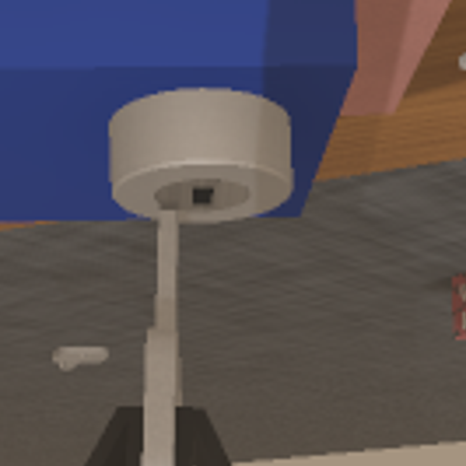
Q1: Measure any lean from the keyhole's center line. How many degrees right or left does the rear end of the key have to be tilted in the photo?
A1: 3° right.
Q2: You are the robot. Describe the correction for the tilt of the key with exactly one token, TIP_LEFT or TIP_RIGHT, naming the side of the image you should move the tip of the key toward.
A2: TIP_LEFT
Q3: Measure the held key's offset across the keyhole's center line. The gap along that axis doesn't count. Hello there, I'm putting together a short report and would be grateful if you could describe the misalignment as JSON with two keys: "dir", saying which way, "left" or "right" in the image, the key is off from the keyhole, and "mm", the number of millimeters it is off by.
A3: {"dir": "left", "mm": 4.3}
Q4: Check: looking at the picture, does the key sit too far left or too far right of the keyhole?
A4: Too far left
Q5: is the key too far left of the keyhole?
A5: yes
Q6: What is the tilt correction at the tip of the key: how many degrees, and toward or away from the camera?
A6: 16° toward the camera
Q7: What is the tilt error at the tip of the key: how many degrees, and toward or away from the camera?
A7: 16° away from the camera
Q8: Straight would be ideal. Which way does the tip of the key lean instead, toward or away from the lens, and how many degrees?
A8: Away from the lens, 16°
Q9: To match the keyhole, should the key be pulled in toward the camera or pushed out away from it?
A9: Pulled in
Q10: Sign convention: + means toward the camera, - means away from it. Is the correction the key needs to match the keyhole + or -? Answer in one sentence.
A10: The correction is +.
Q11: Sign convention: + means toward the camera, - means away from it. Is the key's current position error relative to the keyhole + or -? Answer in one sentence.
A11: The error is -.
